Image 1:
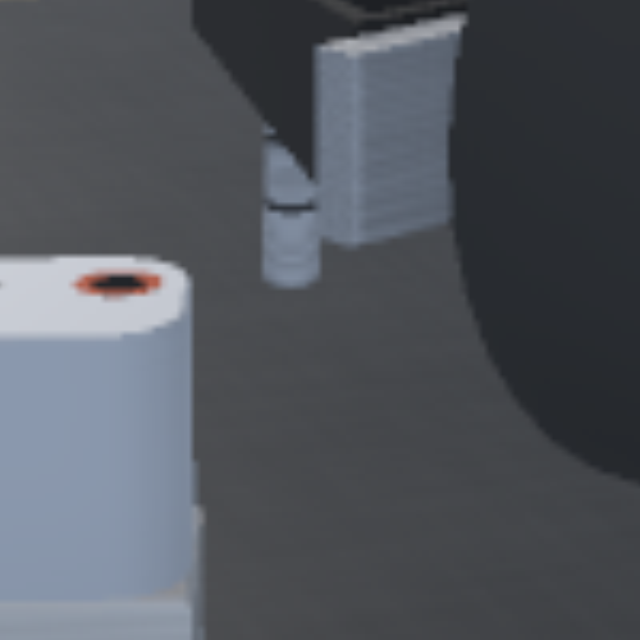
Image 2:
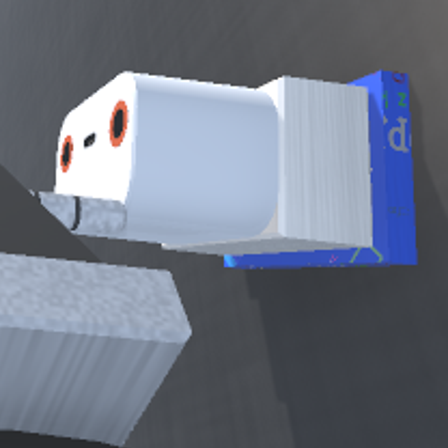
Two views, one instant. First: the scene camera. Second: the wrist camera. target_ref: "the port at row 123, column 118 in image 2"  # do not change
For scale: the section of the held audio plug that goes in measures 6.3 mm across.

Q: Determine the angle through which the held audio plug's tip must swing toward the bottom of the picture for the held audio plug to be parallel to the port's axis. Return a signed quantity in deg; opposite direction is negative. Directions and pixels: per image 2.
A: 0
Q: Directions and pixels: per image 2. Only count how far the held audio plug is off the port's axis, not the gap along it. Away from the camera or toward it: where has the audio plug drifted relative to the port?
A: Toward it
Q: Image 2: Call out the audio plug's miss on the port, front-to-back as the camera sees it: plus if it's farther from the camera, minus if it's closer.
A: -25.7 mm
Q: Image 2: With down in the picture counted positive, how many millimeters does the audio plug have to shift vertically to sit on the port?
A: -18.9 mm
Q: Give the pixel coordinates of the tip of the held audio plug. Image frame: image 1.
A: [291, 283]
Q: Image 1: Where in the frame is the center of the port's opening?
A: [118, 283]
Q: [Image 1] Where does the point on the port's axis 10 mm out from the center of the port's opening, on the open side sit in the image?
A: [116, 201]
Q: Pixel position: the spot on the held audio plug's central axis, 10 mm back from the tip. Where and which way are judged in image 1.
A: [292, 196]
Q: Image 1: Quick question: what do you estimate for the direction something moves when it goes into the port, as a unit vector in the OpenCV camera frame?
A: [0.03, 0.87, 0.49]
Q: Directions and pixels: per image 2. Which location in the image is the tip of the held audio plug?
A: [122, 218]
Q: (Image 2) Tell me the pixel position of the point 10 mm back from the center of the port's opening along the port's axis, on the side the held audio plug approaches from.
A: [75, 118]
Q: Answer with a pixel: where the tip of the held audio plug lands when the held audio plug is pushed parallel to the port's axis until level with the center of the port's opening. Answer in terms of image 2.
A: [156, 221]
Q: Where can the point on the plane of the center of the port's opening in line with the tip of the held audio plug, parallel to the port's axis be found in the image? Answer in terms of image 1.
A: [291, 340]
